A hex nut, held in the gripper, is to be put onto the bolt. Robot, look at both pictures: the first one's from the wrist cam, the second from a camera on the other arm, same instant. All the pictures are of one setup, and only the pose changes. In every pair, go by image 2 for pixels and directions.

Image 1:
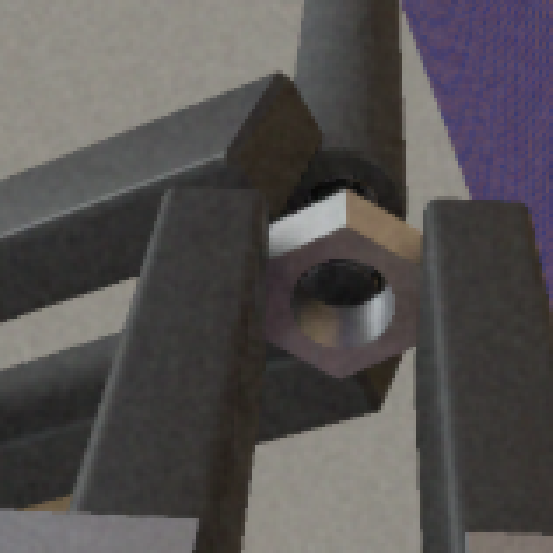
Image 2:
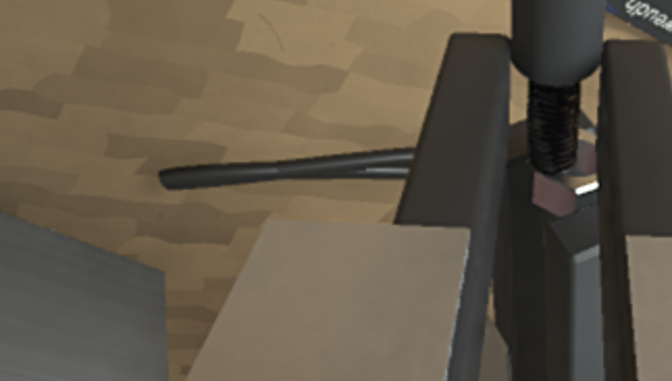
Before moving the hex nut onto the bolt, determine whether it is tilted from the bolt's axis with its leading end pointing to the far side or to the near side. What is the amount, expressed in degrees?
Far side, 1°
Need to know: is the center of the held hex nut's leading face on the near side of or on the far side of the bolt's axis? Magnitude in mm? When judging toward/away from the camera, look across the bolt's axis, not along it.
Far side, 2.8 mm
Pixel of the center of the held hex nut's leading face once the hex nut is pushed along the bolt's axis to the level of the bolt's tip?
[578, 148]
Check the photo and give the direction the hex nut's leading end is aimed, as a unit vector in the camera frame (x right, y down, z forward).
[0.07, -0.79, -0.60]

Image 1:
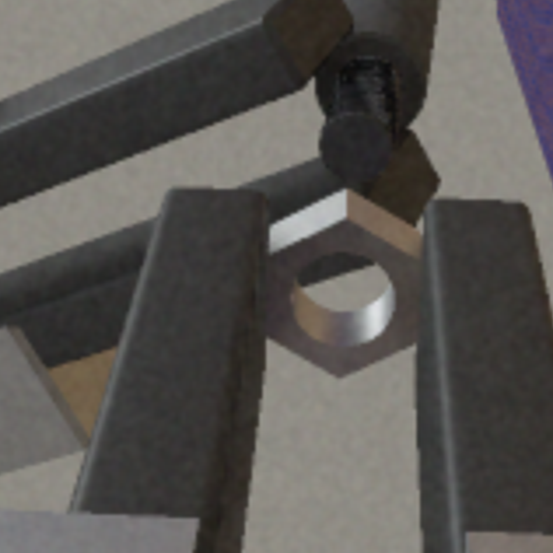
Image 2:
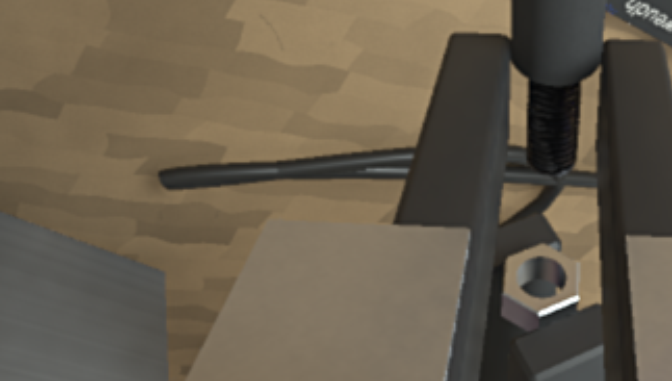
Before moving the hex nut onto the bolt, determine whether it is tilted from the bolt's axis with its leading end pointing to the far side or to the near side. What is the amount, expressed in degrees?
Near side, 4°
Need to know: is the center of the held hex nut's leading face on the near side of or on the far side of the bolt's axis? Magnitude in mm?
Far side, 1.2 mm
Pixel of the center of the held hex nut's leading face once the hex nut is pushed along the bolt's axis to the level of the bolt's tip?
[546, 153]
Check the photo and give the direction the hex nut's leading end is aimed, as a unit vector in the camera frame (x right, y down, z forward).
[0.06, -0.74, -0.67]

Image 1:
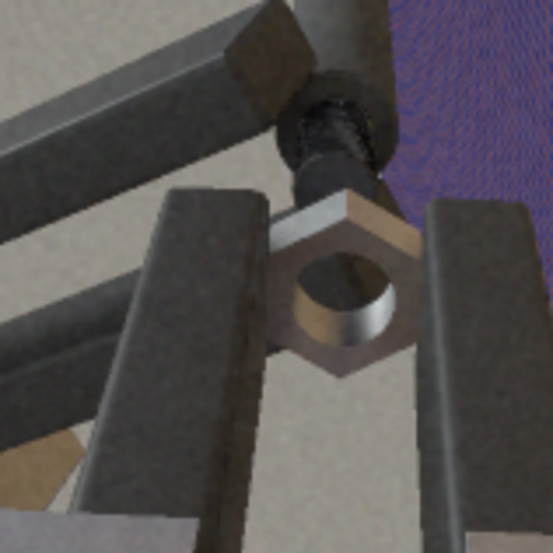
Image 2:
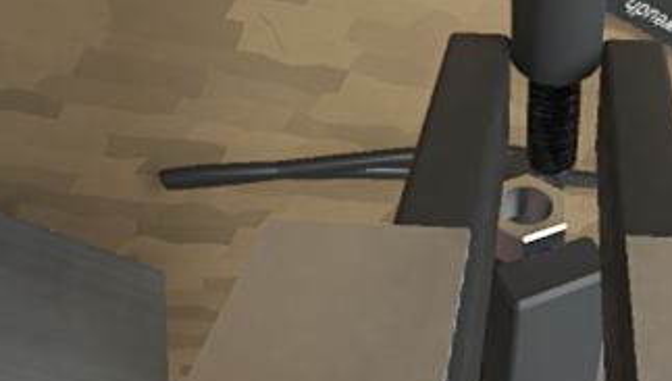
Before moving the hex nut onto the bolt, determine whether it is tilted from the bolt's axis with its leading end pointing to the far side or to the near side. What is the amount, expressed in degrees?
Far side, 2°
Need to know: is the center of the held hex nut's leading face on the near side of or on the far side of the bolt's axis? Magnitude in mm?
Near side, 0.8 mm
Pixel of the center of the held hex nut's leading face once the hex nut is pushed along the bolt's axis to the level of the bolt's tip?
[527, 162]
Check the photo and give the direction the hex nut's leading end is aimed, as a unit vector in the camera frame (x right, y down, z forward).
[0.08, -0.80, -0.59]
